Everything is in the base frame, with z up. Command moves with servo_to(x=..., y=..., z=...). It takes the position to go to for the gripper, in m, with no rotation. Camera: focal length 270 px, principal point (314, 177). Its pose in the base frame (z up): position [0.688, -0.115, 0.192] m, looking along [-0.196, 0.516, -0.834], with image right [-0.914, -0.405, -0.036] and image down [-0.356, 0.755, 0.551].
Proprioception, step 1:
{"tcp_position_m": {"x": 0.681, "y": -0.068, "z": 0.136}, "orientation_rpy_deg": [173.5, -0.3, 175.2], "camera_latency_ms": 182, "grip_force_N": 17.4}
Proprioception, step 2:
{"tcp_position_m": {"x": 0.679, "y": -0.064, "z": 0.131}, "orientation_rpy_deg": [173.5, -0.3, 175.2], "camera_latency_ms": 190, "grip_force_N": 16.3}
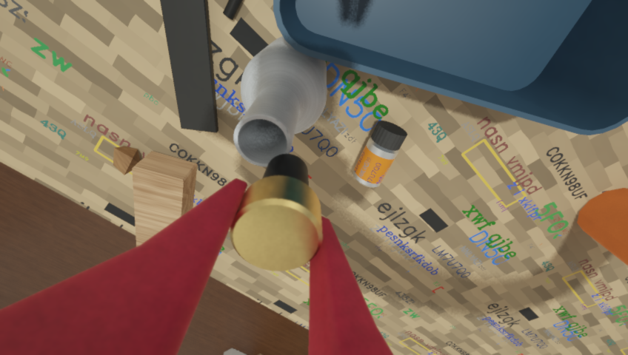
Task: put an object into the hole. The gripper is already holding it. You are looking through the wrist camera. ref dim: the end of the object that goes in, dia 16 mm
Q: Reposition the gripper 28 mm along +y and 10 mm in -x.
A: servo_to(x=0.669, y=-0.036, z=0.131)
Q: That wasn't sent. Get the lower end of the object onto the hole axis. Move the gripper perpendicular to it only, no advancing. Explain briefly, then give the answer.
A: Now at {"x": 0.679, "y": -0.064, "z": 0.131}
Move by {"x": 0.012, "y": -0.007, "z": 0.000}
x: 0.679 + 0.012 = 0.691
y: -0.064 - 0.007 = -0.071
z: 0.131 + 0.000 = 0.131
So: servo_to(x=0.691, y=-0.071, z=0.131)
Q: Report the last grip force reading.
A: 16.3 N
